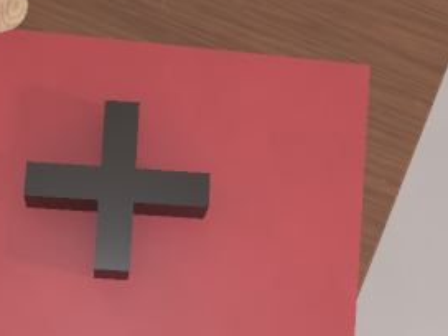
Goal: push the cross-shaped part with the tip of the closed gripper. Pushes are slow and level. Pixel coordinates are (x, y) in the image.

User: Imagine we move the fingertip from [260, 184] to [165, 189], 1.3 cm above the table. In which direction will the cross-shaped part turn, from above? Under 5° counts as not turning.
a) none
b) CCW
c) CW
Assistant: a
